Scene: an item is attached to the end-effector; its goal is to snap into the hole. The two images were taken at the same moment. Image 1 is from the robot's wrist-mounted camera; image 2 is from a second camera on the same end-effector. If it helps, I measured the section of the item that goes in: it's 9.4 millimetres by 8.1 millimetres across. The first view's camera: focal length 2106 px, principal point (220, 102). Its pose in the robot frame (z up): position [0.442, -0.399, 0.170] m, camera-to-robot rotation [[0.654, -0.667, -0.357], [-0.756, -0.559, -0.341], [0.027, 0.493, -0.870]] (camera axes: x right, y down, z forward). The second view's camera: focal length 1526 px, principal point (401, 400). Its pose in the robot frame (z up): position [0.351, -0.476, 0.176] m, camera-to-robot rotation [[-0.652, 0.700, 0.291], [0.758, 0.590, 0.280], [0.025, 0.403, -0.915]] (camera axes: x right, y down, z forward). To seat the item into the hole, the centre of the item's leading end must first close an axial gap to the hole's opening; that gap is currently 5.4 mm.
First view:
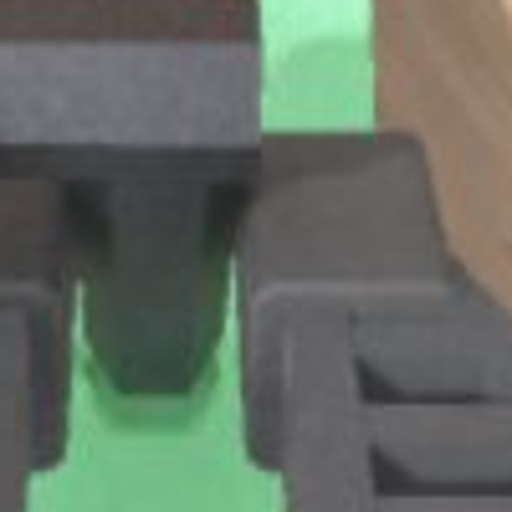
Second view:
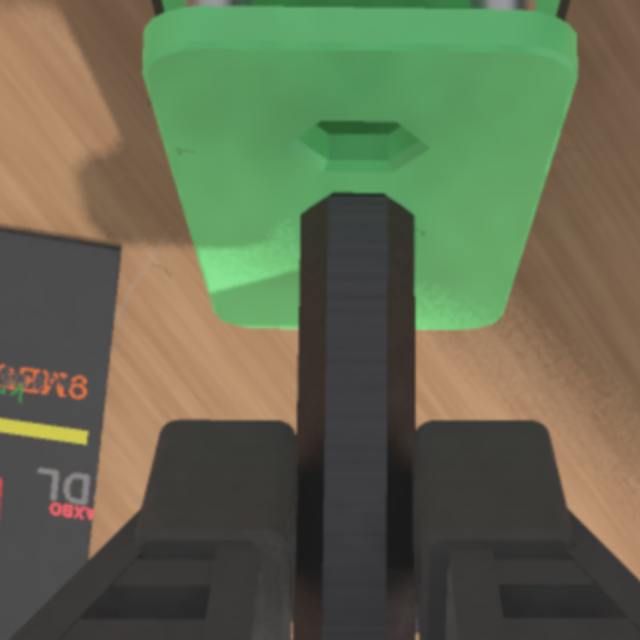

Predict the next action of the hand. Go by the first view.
It's lined up and straight, so slide it straight in.
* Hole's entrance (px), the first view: (153, 361)
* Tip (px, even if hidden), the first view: (153, 338)
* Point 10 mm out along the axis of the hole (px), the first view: (153, 320)
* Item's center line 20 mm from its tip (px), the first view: (155, 242)
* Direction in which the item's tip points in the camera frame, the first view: [-0.04, 0.38, 0.92]
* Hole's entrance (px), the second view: (358, 147)
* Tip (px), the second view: (358, 208)
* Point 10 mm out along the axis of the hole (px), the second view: (357, 261)
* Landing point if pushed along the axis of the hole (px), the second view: (358, 147)
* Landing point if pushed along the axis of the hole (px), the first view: (153, 360)
